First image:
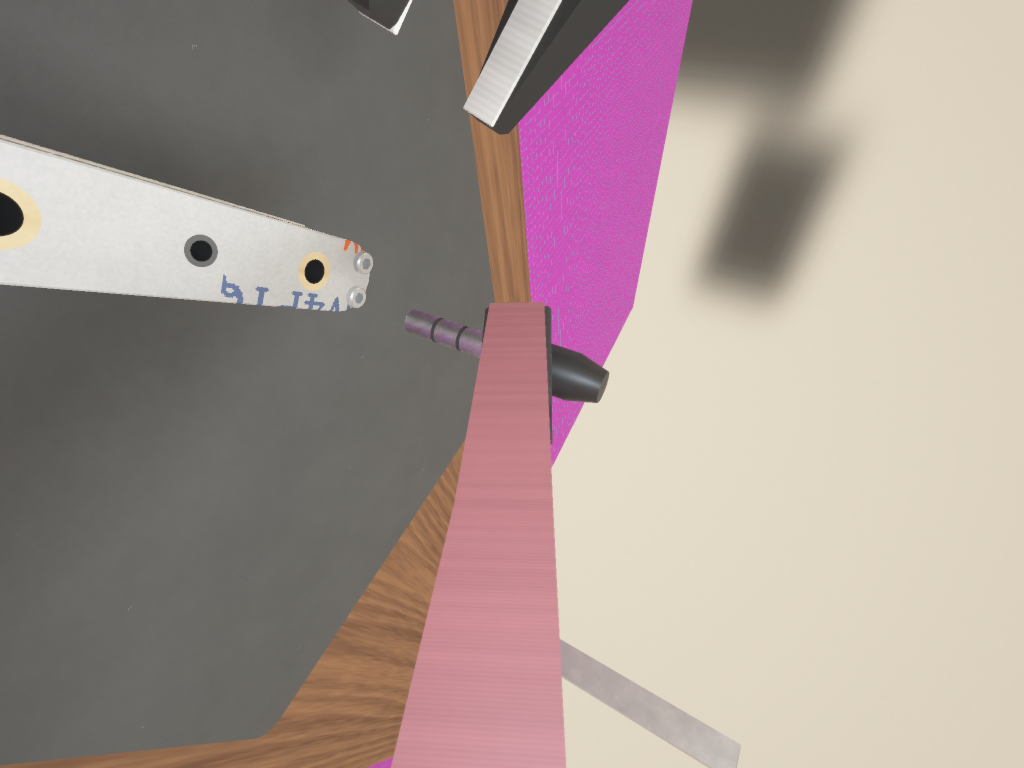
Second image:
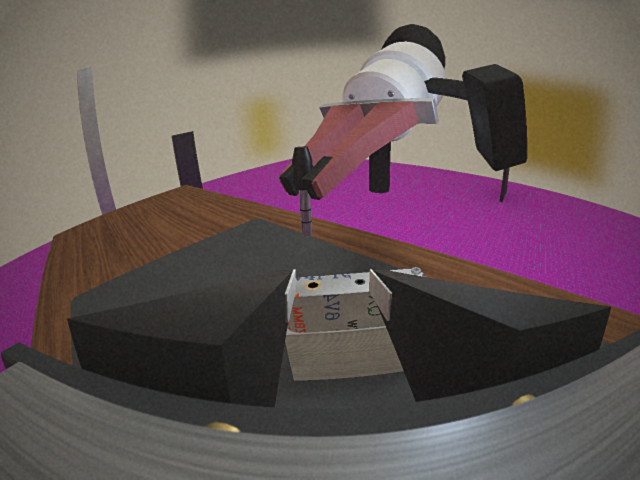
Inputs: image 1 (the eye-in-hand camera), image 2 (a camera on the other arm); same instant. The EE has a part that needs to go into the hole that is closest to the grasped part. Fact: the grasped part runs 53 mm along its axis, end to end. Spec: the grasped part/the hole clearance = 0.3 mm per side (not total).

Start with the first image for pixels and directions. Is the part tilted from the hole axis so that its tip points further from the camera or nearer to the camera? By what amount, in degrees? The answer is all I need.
Further, 1°
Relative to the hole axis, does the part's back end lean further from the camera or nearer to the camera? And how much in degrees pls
Nearer, 1°
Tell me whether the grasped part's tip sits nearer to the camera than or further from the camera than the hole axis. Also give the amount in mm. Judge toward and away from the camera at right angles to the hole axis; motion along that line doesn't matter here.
Further, 1.2 mm
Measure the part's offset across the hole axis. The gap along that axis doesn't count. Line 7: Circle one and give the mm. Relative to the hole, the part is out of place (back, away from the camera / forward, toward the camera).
Back, away from the camera, 1.2 mm
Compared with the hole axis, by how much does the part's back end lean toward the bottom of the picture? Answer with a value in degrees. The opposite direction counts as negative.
-1
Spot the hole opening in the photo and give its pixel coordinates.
[314, 271]
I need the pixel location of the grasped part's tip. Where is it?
[410, 320]
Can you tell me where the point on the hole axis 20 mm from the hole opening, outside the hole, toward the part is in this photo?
[368, 290]
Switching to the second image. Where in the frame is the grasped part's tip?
[307, 235]
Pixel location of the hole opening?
[313, 285]
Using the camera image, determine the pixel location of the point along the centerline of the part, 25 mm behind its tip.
[304, 195]
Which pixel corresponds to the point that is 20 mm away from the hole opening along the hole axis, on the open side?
[310, 258]
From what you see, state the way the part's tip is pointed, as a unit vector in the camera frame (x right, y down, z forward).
[0.05, 0.89, 0.45]
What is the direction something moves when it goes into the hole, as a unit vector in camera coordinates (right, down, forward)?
[0.07, 0.90, 0.43]
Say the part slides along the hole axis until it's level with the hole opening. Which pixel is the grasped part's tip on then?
[312, 281]
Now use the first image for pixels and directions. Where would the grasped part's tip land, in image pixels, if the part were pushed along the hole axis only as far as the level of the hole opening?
[314, 285]
